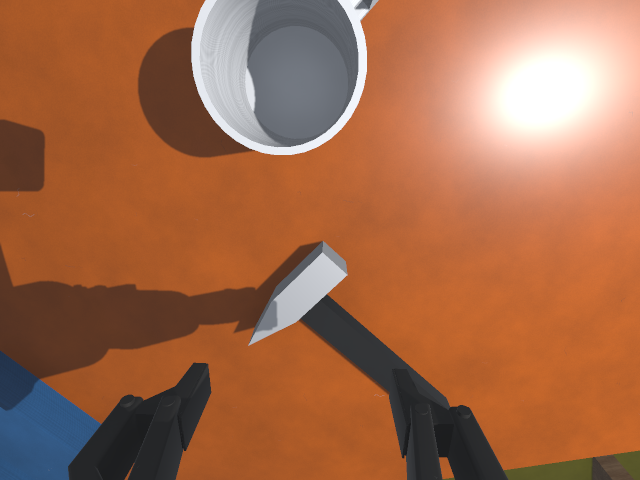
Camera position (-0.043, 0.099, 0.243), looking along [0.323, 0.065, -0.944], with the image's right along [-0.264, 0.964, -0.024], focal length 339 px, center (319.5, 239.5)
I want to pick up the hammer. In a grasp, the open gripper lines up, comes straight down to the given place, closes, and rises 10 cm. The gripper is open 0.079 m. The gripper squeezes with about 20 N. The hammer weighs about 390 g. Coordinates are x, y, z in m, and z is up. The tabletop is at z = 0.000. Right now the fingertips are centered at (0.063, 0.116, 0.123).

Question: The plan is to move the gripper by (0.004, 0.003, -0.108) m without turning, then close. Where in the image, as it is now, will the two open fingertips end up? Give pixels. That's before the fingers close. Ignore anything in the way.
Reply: (261, 279) and (367, 282)

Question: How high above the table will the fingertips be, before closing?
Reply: 0.015 m

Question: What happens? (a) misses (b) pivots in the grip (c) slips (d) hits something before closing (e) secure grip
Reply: e
